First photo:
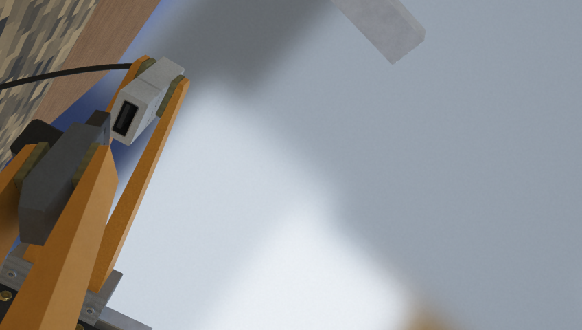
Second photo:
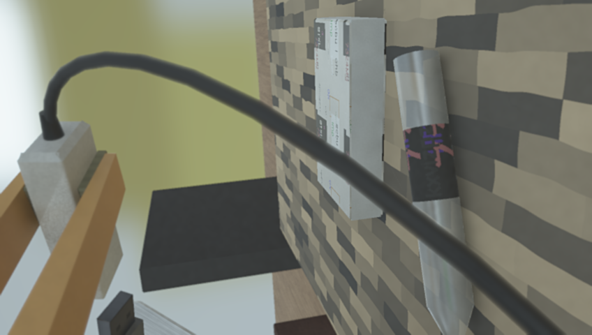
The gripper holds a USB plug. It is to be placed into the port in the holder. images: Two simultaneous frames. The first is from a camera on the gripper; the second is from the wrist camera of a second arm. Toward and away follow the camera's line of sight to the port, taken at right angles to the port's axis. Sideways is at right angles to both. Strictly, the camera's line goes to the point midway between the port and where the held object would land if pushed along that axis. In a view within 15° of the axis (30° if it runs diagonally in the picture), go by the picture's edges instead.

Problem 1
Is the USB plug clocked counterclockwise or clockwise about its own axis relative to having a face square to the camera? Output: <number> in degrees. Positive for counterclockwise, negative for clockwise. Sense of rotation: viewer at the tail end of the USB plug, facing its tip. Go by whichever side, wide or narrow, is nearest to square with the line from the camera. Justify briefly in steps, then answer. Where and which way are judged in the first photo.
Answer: Across its tip, its midline runs from [94, 127] to [110, 130]
Square to the camera, that would run from [95, 124] to [109, 132]
So it's rolled about 27° counterclockwise
So: 27
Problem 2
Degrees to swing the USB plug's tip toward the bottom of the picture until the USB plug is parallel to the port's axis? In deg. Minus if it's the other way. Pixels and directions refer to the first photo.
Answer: 7
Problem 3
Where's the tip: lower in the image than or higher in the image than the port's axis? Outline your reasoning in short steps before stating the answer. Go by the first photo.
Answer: Tip at [102, 128], port at [124, 118]
Gap along the axis ≈ 13.9 mm
Pushed straight in, it lands at [121, 112]
Its miss has a component of 7.5 px toward the top of the picture
Scale that way ≈ 3.23 px/mm
Offset = 7.5 / 3.23 = 2.3 mm
So: Higher
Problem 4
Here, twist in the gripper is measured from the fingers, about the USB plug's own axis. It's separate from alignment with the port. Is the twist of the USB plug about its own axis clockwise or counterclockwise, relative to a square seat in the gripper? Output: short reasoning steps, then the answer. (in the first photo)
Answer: Across its tip, its midline runs from [94, 127] to [110, 130]
Square in the fingers, that would run from [95, 128] to [110, 128]
So it's rolled about 13° clockwise
So: Clockwise
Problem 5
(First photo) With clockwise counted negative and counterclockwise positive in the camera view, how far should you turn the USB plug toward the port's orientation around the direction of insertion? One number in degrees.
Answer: -16°
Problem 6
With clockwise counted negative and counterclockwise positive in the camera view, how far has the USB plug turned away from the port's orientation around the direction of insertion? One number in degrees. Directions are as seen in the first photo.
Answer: +16°
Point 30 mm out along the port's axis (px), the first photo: [81, 159]
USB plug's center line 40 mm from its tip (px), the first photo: [44, 209]
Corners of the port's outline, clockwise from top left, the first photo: [124, 99], [138, 107], [124, 136], [111, 129]
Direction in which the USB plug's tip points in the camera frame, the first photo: [0.00, -0.53, 0.85]
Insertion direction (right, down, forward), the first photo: [0.09, -0.46, 0.88]
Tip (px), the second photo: [115, 305]
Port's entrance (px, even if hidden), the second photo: [96, 275]
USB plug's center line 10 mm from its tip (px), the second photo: [117, 328]
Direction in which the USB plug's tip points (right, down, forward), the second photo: [0.11, -0.85, -0.52]
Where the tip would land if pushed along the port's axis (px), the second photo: [105, 271]
